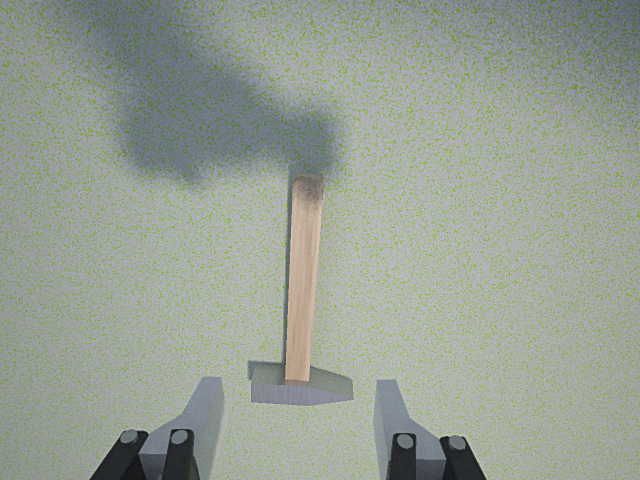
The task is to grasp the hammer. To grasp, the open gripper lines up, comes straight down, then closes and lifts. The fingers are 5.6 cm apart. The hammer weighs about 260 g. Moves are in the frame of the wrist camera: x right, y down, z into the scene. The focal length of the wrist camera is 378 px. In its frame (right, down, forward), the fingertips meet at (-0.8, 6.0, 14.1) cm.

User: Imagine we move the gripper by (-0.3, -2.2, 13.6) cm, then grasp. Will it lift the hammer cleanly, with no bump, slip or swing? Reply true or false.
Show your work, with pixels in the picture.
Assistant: Open fingertips: (267, 291) and (344, 292)
Their height above the table: 0.7 cm
Way in: clear.
The fingers overlap it by 0.9 cm from their tips.
Width at the pads: 2.0 cm
Once gripped, the pads press on it head-on.
Weight: about 260 g
Center of mass: (294, 375), 7.9 cm horizontally from the middle of where it's gripped
The pads can hold that.
Answer: true
